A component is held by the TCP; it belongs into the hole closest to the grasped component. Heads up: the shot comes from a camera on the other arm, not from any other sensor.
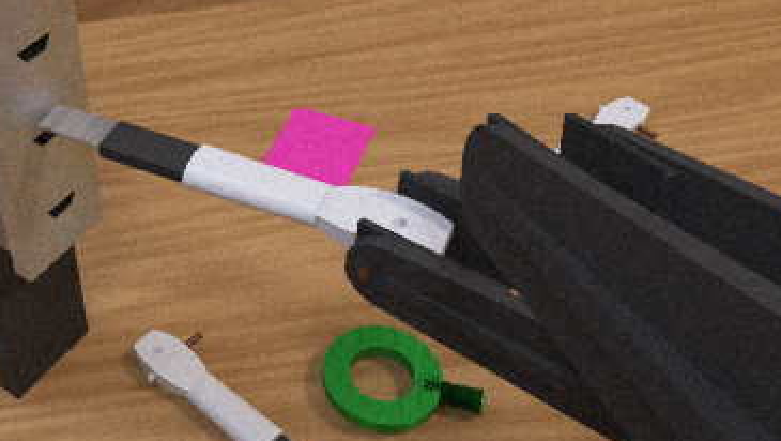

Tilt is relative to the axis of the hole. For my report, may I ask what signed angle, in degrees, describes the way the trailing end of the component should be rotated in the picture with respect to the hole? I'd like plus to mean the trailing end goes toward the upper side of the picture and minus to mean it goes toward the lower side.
-8°
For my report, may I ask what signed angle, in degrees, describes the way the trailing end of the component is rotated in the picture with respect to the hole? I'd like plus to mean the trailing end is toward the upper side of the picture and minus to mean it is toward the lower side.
+8°
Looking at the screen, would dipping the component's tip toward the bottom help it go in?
No
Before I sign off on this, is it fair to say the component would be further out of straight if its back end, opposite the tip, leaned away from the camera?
Yes
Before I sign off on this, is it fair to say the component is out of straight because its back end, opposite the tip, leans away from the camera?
Yes
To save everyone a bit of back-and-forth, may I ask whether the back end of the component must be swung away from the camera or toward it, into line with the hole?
Toward
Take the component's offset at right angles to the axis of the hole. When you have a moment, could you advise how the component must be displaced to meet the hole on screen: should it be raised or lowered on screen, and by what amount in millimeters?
Lowered, 3 mm
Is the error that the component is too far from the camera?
No
